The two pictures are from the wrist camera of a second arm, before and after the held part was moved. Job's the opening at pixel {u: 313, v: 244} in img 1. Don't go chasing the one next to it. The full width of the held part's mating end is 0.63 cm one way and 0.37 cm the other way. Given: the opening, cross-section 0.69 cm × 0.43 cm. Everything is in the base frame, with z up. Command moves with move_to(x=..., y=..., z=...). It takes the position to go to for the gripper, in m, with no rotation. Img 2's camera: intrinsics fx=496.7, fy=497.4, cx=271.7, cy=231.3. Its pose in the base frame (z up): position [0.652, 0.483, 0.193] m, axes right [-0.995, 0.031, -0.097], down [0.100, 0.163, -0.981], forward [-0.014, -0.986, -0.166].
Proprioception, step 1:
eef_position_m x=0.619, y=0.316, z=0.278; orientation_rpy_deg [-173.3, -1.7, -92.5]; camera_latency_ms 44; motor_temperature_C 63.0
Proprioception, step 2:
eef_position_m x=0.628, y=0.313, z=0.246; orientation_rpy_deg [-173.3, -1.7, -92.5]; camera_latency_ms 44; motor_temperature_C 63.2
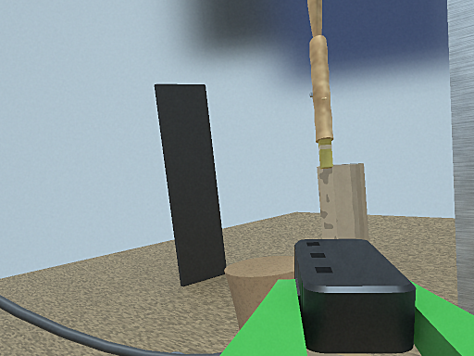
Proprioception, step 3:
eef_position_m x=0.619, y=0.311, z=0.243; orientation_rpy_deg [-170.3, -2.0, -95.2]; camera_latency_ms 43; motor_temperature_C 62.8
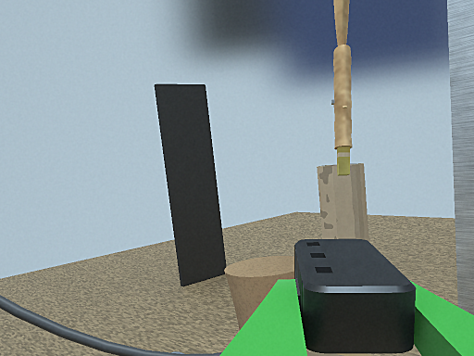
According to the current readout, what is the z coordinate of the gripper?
0.243
